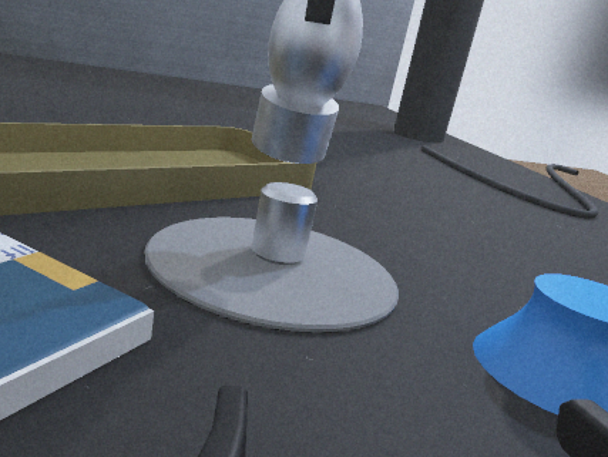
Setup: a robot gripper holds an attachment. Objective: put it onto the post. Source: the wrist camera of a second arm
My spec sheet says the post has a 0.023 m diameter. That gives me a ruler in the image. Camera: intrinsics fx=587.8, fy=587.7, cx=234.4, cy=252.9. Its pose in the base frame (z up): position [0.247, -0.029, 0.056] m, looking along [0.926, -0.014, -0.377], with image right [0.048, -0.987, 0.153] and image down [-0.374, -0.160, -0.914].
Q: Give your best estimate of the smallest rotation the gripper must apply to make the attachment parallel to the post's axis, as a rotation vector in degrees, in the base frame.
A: [-2, 12, 0]
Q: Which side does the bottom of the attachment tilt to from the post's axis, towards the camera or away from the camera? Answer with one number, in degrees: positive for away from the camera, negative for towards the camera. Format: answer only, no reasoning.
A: 11
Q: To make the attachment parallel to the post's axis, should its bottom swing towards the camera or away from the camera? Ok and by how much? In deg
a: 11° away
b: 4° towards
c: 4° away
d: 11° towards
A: d
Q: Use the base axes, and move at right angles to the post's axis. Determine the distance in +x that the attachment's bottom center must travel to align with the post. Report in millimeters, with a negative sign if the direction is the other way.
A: -1.4
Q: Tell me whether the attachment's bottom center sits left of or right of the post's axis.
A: Left
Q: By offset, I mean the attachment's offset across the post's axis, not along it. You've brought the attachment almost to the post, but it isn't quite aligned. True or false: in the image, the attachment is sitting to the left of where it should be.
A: True
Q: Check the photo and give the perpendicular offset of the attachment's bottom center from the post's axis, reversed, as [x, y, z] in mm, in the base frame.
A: [-1.4, -3.9, 0.0]
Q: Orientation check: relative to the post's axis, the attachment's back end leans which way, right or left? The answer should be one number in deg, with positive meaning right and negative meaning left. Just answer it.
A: 3
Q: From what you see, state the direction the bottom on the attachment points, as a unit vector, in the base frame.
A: [0.20, 0.04, -0.98]
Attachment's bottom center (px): [288, 146]
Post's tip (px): [290, 189]
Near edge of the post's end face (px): [289, 196]
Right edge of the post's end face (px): [313, 194]
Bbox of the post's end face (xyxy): [267, 182, 313, 197]
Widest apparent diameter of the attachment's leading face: 75 px
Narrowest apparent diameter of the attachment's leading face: 29 px
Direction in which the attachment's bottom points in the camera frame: [-0.18, 0.81, 0.56]
